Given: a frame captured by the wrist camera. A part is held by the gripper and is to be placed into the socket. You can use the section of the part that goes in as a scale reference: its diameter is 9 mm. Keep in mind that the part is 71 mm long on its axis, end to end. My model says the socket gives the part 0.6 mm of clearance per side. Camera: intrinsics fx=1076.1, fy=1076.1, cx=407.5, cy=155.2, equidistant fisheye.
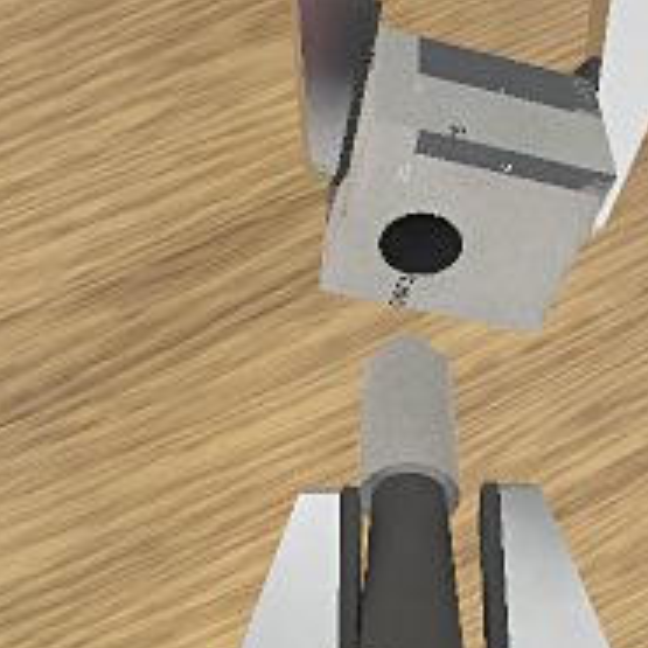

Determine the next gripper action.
Swing the part's back end 8° farther from the camera, pivoting on its tip. Shift the part 1.6 mm right and 4.4 mm farther from the camera. Then guide it straight in.
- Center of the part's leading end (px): [407, 354]
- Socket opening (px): [420, 245]
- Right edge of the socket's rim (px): [462, 244]
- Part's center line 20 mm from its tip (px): [409, 497]
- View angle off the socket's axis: 41°
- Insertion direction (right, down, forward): [0.00, -0.60, 0.80]
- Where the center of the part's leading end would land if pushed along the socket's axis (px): [407, 217]
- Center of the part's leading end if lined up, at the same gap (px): [422, 382]
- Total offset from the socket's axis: 4.7 mm
